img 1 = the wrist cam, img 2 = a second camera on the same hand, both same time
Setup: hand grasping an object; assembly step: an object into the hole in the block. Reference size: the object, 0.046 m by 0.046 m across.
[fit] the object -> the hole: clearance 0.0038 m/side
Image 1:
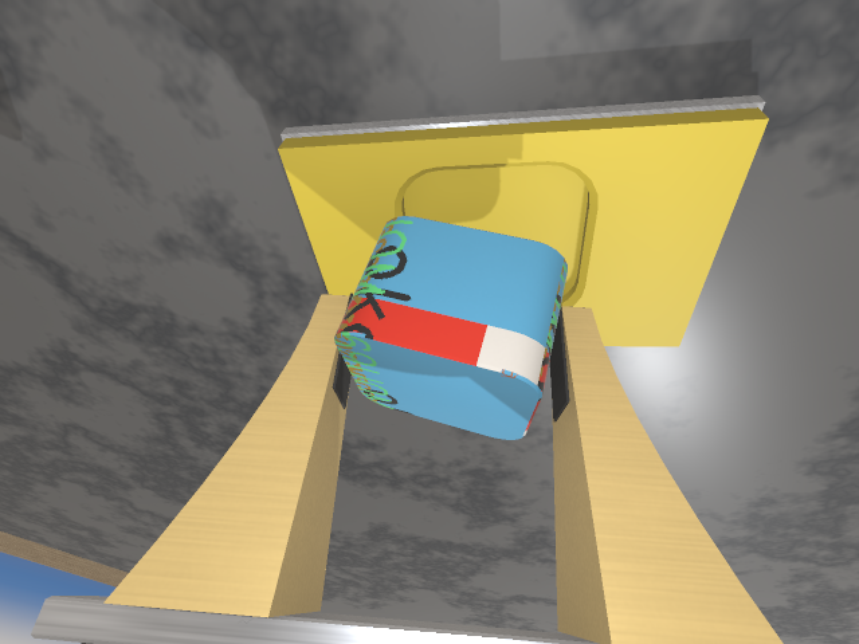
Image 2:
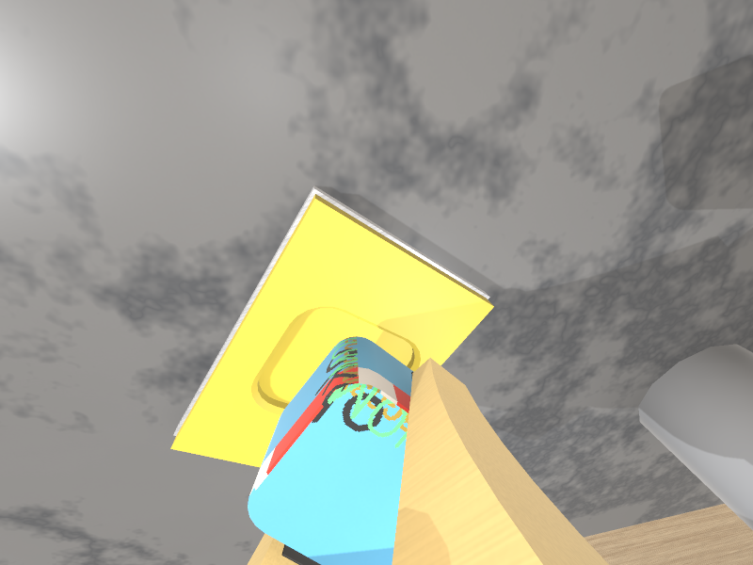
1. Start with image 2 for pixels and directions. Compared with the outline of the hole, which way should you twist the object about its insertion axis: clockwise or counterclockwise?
Twist it counterclockwise.
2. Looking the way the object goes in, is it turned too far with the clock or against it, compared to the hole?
With it
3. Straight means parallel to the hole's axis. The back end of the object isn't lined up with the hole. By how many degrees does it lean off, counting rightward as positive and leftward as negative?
-3.9°
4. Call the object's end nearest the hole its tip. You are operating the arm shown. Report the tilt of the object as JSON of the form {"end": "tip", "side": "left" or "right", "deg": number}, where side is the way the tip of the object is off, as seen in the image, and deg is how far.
{"end": "tip", "side": "right", "deg": 3.9}
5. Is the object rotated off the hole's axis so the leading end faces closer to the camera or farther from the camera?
farther
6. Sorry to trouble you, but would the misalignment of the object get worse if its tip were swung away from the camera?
Yes
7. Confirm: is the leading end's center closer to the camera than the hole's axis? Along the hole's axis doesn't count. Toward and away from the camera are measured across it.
yes
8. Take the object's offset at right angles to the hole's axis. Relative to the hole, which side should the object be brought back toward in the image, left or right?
Left
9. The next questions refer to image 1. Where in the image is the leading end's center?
(471, 283)
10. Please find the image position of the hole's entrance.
(493, 252)
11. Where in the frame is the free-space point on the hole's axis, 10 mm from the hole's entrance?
(492, 273)
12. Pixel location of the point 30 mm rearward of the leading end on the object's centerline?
(439, 383)
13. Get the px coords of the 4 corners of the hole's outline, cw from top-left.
(394, 175), (596, 166), (574, 314), (418, 314)
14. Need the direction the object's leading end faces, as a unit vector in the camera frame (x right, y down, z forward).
[0.29, -0.84, 0.45]
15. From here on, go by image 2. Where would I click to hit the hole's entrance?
(338, 377)
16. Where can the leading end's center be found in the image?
(363, 414)
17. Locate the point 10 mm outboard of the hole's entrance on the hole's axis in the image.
(339, 396)
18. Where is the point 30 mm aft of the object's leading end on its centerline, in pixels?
(367, 484)
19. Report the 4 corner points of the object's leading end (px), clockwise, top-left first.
(351, 327), (452, 401), (373, 492), (270, 428)
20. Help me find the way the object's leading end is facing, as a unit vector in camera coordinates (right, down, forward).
[-0.08, -0.17, 0.98]
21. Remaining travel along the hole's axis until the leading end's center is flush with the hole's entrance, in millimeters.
20.6 mm
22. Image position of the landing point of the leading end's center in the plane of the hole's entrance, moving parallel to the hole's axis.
(356, 372)
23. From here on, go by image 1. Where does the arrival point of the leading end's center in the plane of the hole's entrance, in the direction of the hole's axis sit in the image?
(474, 238)
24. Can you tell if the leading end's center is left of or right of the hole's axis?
left
